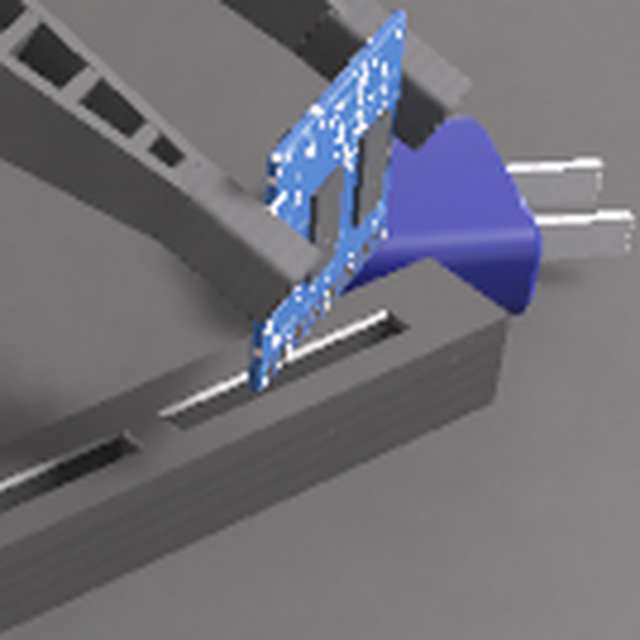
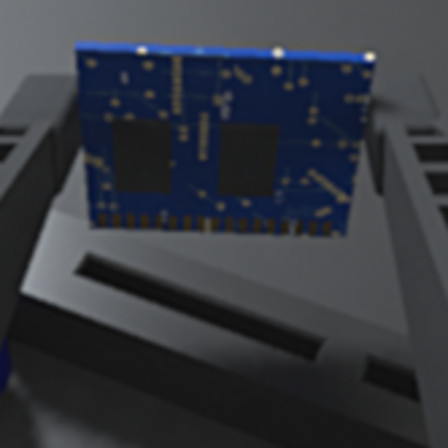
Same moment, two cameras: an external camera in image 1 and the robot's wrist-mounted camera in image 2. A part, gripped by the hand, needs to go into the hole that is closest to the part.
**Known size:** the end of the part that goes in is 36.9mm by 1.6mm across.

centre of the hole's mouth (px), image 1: (286, 369)
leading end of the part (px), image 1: (316, 314)
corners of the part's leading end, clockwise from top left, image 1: (371, 237), (382, 241), (259, 394), (247, 390)
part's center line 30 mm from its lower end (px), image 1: (334, 122)
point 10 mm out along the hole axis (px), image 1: (296, 308)
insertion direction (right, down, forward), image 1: [-0.02, 0.79, 0.62]
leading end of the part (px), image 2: (218, 229)
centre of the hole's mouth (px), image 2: (197, 305)
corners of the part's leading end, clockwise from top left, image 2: (90, 220), (345, 230), (345, 238), (89, 229)
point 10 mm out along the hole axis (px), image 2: (195, 263)
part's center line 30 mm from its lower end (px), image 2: (224, 84)
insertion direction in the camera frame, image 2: [-0.02, 0.77, 0.64]
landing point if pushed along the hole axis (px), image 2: (219, 284)
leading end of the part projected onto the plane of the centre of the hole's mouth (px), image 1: (303, 392)
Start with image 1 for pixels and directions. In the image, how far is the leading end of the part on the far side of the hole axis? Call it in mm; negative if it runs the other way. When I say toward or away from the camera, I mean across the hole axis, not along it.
-4.3
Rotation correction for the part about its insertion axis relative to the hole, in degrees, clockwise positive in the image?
+23
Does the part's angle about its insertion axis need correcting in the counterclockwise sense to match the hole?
No.
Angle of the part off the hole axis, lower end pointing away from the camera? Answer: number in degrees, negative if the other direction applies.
+1
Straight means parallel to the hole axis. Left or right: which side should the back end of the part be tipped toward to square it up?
Right
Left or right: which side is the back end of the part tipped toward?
Left
